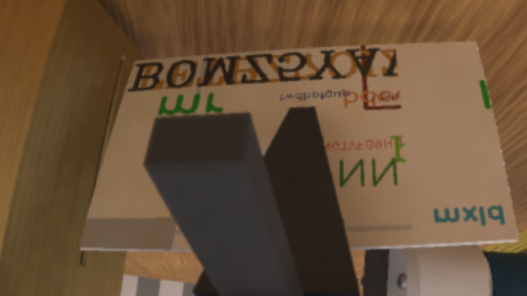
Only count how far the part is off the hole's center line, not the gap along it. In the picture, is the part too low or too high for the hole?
It's too high in the picture.
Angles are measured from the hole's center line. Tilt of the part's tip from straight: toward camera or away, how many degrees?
Toward, 5°
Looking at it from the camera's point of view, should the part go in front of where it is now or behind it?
behind
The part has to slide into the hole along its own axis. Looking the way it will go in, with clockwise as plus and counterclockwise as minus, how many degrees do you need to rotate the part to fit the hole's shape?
-16°
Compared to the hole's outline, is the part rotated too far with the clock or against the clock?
with
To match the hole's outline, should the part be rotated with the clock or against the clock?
against
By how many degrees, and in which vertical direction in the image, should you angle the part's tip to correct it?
2° up
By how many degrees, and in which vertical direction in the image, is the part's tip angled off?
2° down
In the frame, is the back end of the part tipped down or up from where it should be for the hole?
up
